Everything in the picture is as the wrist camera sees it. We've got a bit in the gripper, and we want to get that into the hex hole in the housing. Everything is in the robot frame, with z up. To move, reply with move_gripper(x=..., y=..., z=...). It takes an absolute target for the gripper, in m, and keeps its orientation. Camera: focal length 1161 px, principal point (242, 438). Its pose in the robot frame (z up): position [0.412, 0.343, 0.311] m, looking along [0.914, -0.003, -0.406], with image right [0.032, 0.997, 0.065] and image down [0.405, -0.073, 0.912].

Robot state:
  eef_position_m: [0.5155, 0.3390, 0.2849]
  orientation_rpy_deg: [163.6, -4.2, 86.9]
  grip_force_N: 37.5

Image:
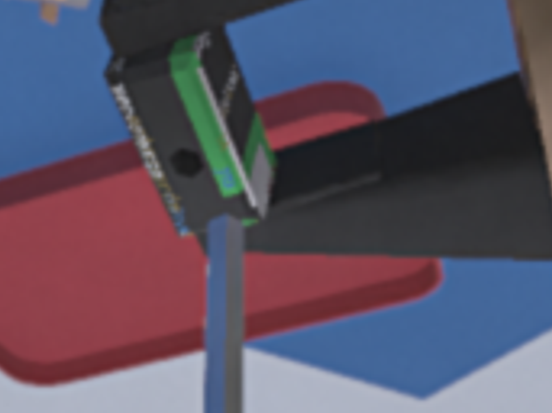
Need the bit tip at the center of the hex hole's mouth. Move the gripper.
move_gripper(x=0.5273, y=0.3342, z=0.2657)
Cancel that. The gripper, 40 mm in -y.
move_gripper(x=0.5155, y=0.2990, z=0.2849)
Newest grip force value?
37.5 N
